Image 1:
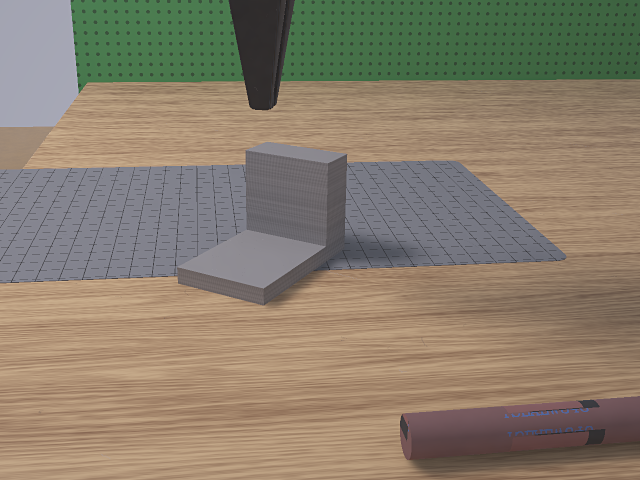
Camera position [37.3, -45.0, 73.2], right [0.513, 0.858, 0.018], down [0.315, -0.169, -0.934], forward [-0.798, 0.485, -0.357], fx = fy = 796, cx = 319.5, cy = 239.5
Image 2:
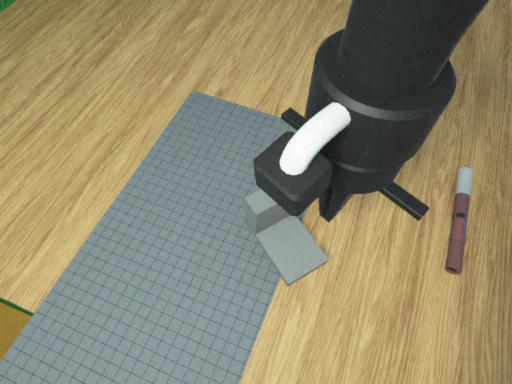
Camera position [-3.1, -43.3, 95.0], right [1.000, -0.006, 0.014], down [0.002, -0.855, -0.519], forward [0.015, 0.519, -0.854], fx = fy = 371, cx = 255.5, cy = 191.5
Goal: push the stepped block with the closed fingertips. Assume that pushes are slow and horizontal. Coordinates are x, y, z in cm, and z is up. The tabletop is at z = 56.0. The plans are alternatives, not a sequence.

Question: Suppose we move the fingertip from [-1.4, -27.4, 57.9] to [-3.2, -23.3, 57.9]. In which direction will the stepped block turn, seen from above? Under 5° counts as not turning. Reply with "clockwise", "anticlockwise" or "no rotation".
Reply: clockwise

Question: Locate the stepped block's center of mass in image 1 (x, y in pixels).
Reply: [283, 219]

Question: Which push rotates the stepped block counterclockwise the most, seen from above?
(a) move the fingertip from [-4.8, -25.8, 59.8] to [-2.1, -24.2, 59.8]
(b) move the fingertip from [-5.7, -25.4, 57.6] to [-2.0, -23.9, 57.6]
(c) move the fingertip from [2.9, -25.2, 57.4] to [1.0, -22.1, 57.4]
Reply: (c)

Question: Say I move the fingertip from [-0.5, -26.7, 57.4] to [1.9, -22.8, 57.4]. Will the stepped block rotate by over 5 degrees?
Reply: Yes

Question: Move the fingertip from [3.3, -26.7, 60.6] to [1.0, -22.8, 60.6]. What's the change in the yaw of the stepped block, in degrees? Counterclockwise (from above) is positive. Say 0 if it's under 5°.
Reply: 19

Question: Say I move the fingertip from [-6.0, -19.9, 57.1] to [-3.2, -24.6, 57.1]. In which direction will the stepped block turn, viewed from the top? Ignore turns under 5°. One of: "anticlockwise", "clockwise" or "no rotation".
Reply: anticlockwise

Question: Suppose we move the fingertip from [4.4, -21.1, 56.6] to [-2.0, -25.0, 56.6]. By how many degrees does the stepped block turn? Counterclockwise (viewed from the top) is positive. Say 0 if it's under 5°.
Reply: 48

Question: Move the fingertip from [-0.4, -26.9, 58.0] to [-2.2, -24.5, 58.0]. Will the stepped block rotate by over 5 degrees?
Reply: Yes.
